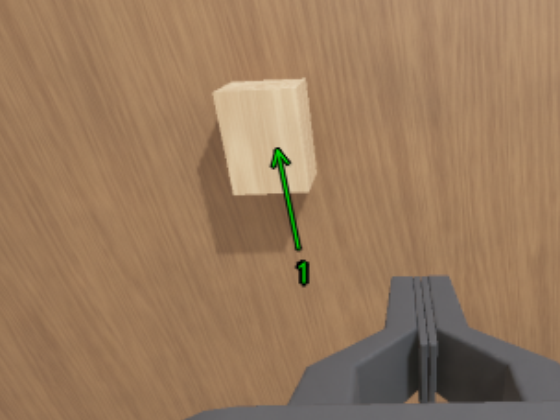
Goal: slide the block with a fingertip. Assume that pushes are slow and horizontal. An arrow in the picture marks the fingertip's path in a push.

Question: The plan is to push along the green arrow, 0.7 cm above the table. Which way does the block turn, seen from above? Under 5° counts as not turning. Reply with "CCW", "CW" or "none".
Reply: none

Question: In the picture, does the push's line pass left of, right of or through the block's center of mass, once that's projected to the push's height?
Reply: Through it

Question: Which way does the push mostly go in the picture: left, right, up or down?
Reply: up

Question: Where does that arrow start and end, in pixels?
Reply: From (298, 248) to (277, 150)
